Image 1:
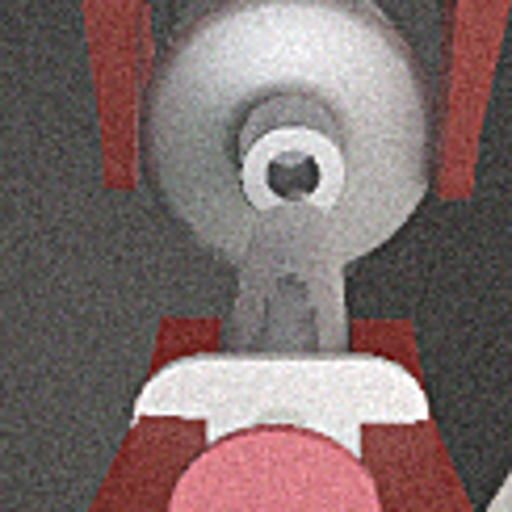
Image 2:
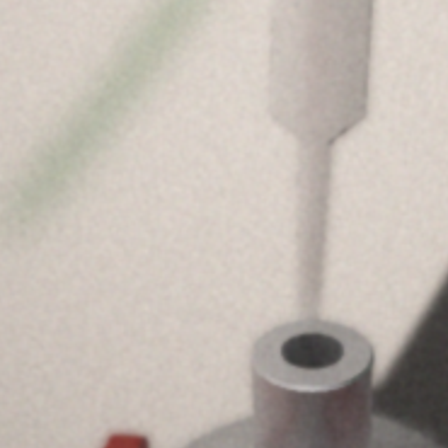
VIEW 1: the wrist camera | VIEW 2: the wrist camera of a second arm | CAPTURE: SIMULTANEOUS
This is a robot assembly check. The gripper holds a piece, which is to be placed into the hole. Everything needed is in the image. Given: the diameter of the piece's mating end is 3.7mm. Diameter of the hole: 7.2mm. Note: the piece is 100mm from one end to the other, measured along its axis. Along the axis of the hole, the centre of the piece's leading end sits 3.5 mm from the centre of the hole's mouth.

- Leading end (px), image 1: [297, 200]
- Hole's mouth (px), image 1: [293, 175]
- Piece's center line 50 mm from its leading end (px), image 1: [290, 302]
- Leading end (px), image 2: [307, 312]
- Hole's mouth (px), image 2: [312, 350]
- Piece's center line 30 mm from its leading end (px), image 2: [319, 62]
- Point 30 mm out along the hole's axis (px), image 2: [312, 99]
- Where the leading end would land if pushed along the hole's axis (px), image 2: [307, 337]
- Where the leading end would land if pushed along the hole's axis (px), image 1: [296, 194]
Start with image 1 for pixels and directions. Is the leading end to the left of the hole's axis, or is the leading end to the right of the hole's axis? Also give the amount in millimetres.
0 mm
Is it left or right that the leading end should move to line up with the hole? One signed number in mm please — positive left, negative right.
0
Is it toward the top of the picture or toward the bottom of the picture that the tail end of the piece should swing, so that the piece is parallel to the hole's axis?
Down
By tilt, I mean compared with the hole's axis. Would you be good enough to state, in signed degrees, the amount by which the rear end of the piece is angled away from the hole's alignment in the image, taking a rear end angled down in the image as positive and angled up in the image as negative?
-3°
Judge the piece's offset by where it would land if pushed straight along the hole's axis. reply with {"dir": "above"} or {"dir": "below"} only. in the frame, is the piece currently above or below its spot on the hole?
{"dir": "below"}
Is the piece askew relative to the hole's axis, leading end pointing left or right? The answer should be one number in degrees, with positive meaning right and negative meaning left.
2
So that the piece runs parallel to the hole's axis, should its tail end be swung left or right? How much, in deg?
Right, 2 deg
